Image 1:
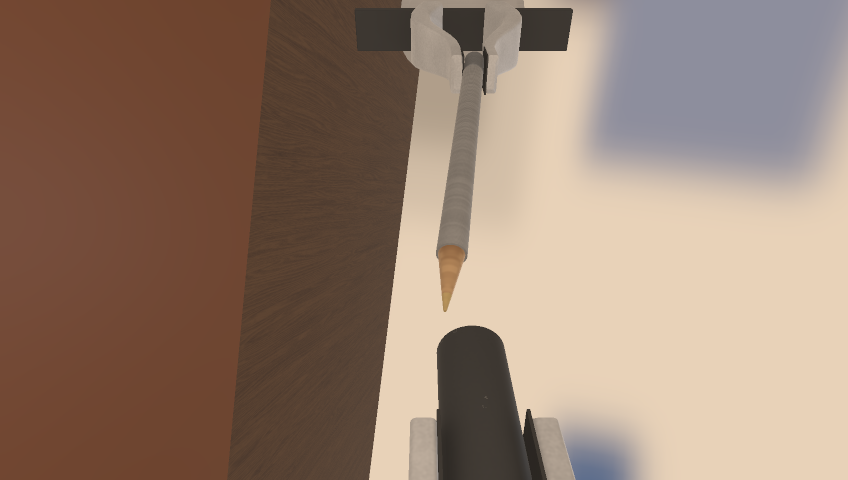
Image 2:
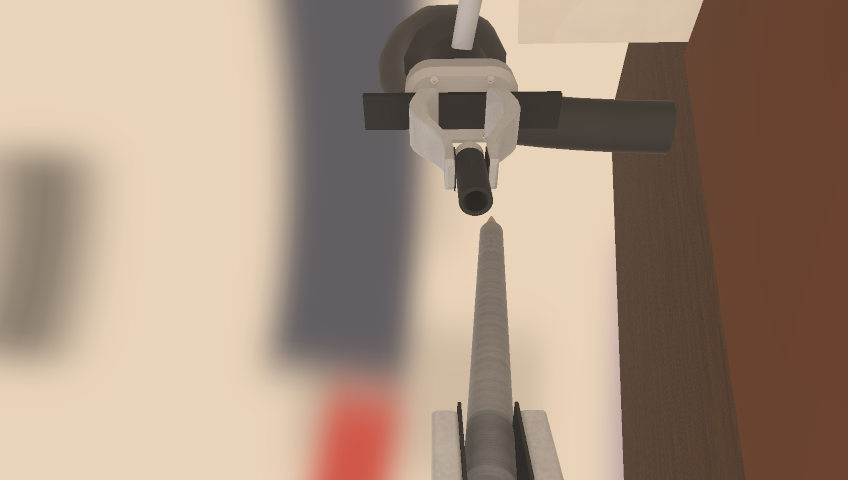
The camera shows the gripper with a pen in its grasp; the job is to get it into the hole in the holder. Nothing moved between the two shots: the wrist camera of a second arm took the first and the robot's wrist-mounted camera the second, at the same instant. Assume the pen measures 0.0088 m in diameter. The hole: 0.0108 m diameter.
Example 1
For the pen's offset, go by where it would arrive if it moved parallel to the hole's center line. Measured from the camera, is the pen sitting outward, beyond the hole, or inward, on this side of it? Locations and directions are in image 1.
Inward

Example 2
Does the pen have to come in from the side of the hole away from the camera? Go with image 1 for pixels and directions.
No

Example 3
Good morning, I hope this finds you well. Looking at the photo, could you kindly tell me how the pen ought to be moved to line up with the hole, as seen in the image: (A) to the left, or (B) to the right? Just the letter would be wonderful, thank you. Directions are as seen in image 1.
B

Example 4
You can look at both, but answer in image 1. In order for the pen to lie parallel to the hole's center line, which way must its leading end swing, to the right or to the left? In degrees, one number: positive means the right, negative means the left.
9

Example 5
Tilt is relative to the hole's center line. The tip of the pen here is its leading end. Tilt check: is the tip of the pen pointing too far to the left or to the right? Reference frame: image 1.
left

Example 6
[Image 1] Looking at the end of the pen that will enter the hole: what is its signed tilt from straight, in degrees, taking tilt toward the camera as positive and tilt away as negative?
-15°

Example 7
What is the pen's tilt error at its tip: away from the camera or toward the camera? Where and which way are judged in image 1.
The tip is off by 15° away from the camera.
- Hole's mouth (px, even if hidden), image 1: [470, 351]
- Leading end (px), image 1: [445, 310]
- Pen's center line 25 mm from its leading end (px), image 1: [453, 241]
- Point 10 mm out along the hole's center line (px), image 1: [467, 323]
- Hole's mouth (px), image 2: [476, 202]
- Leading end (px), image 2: [491, 216]
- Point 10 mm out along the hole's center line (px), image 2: [477, 214]
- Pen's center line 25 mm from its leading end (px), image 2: [491, 237]
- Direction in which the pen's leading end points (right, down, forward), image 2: [0.13, -0.35, 0.93]
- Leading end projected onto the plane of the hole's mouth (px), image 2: [488, 199]
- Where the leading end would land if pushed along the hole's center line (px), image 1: [447, 347]

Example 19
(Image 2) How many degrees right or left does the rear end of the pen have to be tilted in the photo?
4° right.

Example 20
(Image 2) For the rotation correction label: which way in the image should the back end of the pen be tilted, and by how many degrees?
Right, 4°
